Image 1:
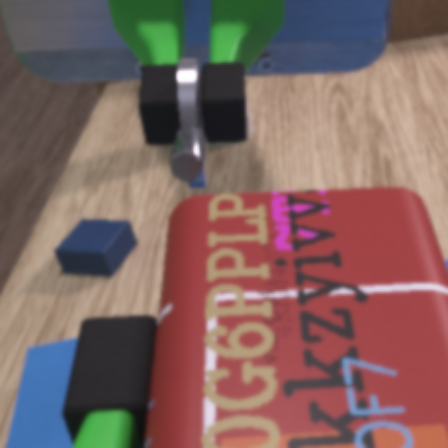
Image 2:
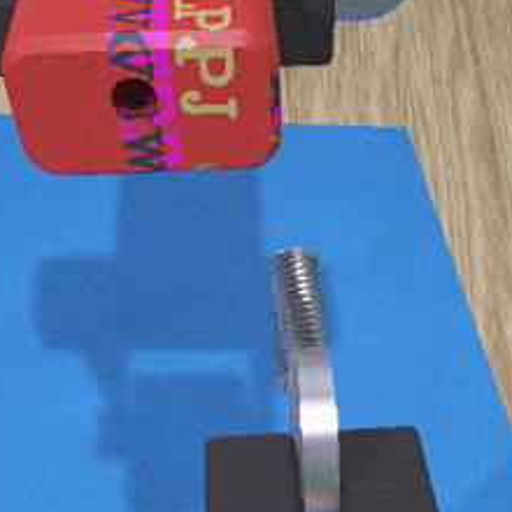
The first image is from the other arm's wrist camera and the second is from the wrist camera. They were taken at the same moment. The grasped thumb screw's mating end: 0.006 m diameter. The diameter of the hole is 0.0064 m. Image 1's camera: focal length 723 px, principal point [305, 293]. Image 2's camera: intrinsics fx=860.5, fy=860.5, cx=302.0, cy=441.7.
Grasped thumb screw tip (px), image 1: [186, 167]
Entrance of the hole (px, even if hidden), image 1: [307, 232]
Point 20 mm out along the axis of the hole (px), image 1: [297, 160]
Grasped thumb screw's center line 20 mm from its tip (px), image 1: [192, 133]
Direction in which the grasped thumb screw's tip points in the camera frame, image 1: [0.08, 0.49, -0.87]
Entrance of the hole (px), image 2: [134, 100]
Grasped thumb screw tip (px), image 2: [294, 262]
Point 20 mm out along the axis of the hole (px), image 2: [127, 188]
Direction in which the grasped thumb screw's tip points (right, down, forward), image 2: [-0.08, -0.90, 0.43]
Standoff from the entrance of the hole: 0.0282 m
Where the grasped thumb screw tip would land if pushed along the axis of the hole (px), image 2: [279, 132]
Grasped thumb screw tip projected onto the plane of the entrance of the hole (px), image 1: [178, 268]
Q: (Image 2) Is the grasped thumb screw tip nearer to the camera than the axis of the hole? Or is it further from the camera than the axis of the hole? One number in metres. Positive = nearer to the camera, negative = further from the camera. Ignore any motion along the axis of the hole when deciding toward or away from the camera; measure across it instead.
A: -0.0044
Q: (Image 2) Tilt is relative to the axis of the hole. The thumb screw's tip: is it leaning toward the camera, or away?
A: toward
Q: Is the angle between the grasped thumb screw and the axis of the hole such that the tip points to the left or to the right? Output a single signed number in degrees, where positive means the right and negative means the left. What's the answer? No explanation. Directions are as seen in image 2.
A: -1
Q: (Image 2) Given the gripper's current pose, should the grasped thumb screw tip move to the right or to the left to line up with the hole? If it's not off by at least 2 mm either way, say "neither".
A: Left
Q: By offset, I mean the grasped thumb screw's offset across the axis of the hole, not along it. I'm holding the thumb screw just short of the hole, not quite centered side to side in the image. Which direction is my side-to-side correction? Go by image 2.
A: Leftward.
